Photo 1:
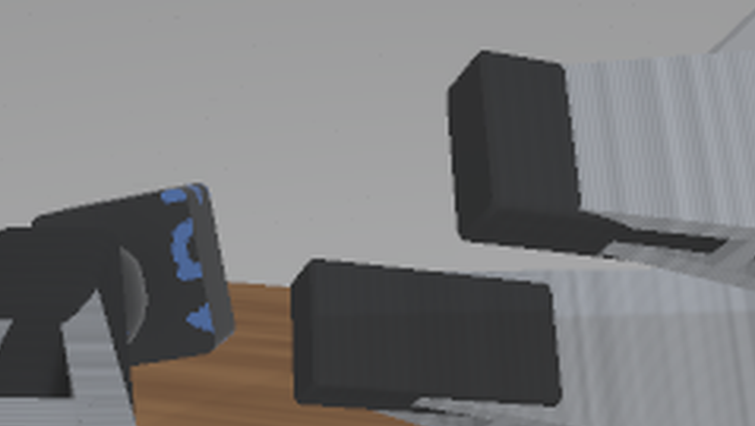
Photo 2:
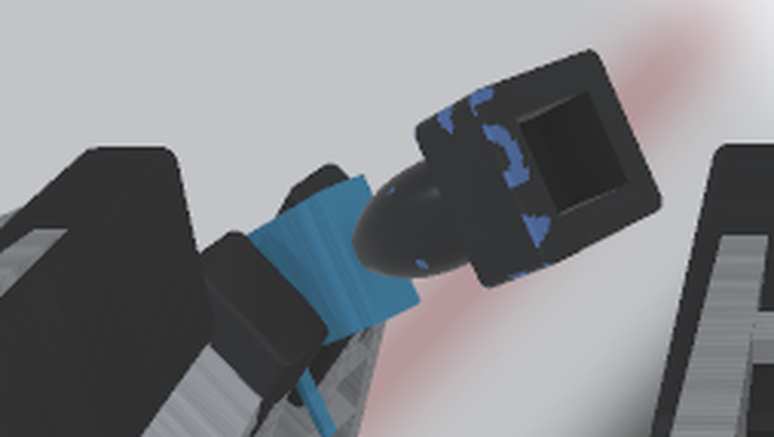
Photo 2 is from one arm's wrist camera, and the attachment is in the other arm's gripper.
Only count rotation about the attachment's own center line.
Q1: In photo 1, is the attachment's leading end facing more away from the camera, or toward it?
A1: Away
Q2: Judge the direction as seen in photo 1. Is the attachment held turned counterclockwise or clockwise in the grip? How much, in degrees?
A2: 11° counterclockwise
